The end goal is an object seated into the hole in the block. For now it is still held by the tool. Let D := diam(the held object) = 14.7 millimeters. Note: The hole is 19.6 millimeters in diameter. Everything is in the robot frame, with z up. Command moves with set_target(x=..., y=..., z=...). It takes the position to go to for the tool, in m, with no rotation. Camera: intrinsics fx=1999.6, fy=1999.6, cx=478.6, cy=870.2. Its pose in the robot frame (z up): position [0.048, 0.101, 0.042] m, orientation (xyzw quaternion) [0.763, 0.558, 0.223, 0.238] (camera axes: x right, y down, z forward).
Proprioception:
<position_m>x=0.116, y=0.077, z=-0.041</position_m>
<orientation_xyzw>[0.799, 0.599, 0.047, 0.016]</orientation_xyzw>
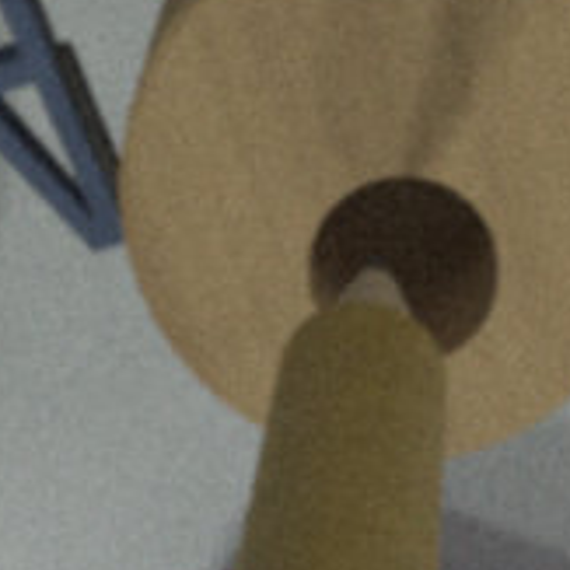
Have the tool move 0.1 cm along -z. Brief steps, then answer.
Now at x=0.116, y=0.077, z=-0.041
Move by x=0.000, y=0.000, z=-0.001
x: 0.116 + 0.000 = 0.116
y: 0.077 + 0.000 = 0.077
z: -0.041 - 0.001 = -0.042
So: set_target(x=0.116, y=0.077, z=-0.042)
